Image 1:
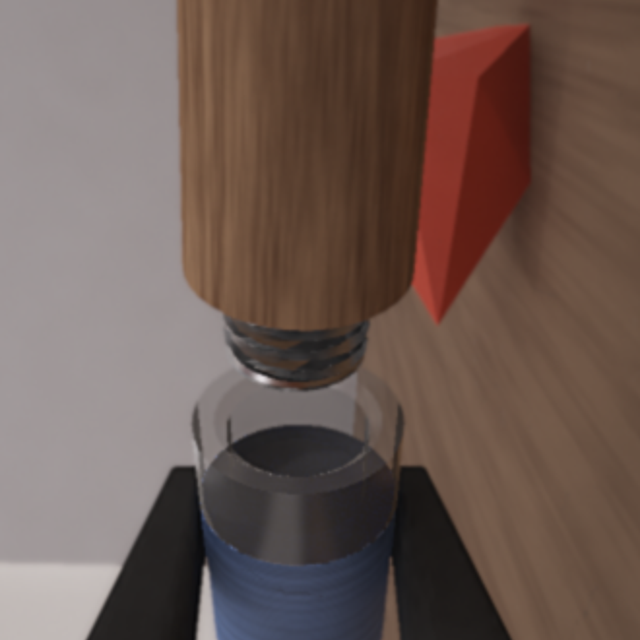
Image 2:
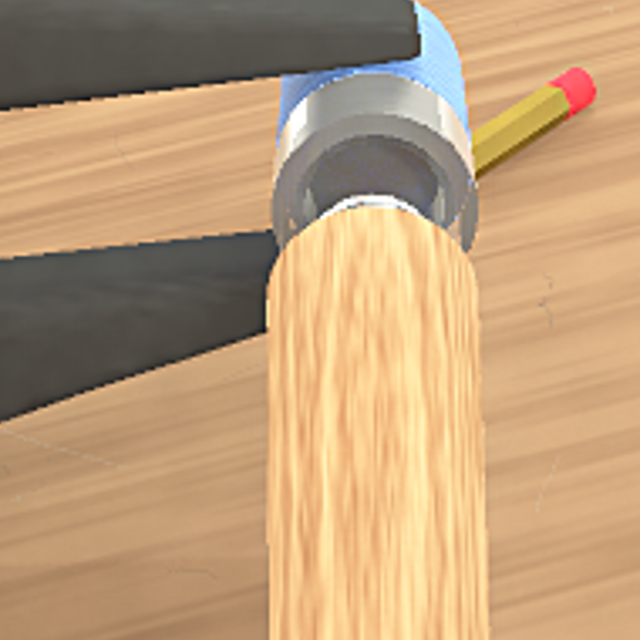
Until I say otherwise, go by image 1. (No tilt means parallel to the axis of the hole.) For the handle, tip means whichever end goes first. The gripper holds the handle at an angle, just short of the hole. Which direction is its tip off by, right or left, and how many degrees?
Left, 2 degrees
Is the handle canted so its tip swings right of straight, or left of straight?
Left
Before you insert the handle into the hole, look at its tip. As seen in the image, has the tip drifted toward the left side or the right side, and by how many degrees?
The left side, 2 degrees
